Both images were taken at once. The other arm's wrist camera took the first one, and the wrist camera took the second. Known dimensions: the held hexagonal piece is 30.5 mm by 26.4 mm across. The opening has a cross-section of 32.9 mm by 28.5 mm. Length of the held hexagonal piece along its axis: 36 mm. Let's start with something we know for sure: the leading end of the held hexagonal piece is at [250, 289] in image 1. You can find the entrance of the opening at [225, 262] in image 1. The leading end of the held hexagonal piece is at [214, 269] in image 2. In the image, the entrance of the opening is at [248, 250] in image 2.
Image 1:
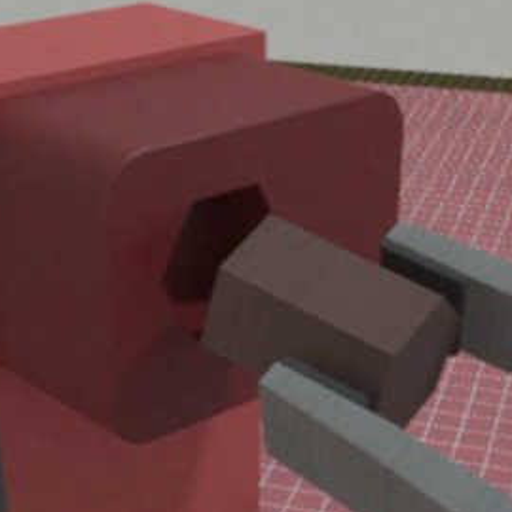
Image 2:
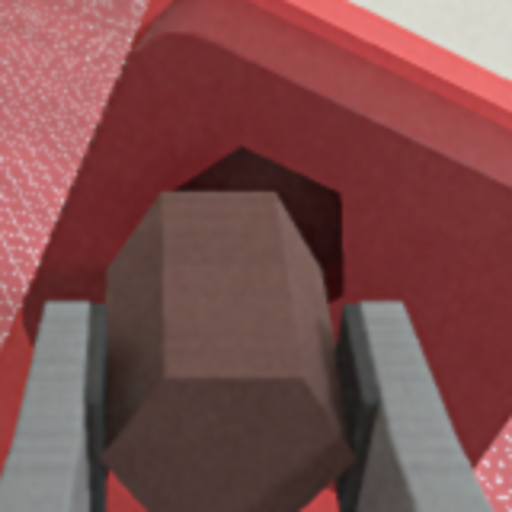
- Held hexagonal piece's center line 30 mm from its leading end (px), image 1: [387, 359]
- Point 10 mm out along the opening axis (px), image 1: [261, 277]
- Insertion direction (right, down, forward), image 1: [-0.66, -0.35, 0.66]
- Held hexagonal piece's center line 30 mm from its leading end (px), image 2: [225, 422]
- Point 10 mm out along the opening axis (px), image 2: [245, 275]
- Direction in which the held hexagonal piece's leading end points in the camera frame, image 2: [-0.01, -0.68, 0.74]
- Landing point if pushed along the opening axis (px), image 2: [219, 240]
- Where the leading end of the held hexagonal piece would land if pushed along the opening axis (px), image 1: [207, 271]
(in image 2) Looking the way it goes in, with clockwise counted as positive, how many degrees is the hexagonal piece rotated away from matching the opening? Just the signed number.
-23
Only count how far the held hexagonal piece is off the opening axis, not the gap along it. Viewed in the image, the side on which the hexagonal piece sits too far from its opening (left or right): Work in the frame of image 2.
Left
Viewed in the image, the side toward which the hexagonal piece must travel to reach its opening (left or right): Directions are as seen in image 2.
Right
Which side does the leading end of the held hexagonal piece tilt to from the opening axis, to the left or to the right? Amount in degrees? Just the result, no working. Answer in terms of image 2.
Left, 9°
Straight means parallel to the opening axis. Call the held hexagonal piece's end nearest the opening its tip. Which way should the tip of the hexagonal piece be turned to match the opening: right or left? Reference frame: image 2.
Right
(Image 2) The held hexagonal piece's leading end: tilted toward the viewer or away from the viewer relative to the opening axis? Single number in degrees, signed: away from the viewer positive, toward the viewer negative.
-16
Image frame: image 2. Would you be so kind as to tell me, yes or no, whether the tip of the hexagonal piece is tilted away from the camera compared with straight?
No
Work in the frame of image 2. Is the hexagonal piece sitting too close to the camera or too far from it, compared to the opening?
Too close
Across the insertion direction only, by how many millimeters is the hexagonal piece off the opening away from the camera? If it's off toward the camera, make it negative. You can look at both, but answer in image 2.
-1 mm
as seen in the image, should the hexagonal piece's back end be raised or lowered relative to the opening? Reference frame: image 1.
it should be raised.
